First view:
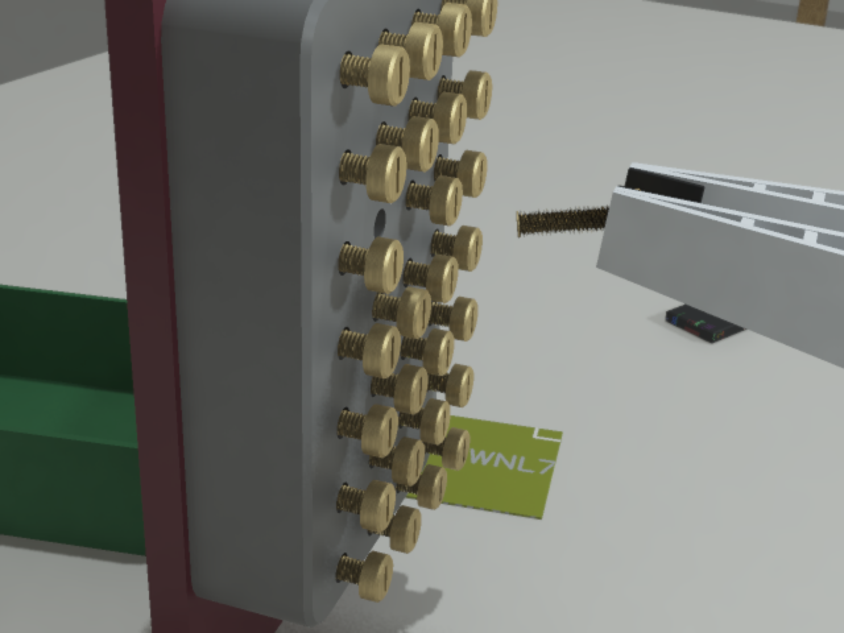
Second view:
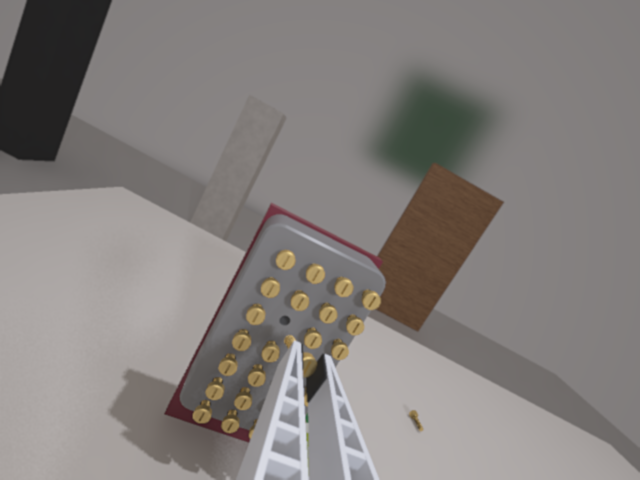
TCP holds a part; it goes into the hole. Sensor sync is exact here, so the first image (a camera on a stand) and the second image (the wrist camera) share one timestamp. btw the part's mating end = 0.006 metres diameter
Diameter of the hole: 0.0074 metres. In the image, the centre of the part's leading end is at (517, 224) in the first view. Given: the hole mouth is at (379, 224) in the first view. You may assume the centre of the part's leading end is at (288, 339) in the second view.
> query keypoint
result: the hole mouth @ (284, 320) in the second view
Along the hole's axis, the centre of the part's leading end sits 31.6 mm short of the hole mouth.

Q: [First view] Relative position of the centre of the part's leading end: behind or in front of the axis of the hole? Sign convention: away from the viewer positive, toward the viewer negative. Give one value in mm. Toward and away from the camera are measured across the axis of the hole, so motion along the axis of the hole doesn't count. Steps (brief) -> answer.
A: The first view: tip at (517, 224), hole at (379, 224)
The second view: tip at (288, 339), hole at (284, 320)
Let g be the gap along the axis, d the offset away from the first view's camera, and s the offset downward in the first view
s ≈ -5.1 mm
In the first view it looks 28.8 mm out along the axis: 0.94 g + 0.33 d = 28.8
In the second view it looks 1.9 mm across the axis (right is positive): 0.62 d - 0.78 s = 1.9
Solving: g = 31.8 mm, d = -3.4 mm
Answer: -3.4
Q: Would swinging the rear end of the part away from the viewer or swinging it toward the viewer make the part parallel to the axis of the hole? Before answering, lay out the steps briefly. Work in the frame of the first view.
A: If it were straight, the part would be seen about 77° from end-on
It's seen about 89° from end-on
Its rear end leans 89 - 77 = 12° away from the viewer, so its tip points toward the viewer
Answer: toward
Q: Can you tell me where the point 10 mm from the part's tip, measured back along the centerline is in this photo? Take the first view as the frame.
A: (564, 221)
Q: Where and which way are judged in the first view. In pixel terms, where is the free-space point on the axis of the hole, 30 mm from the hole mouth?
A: (509, 247)
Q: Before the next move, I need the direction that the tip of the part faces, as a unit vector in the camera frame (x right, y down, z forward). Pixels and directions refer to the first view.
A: [-0.99, 0.06, 0.10]
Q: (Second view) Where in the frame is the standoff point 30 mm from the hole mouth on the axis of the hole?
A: (285, 347)
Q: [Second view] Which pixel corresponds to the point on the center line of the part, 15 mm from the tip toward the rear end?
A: (298, 354)
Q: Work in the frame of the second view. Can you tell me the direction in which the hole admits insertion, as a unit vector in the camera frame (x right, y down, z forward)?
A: [-0.10, -0.27, 0.96]
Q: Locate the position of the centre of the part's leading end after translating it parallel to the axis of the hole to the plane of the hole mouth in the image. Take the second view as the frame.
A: (287, 312)
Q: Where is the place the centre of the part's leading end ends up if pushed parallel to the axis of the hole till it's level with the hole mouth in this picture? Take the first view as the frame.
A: (378, 201)
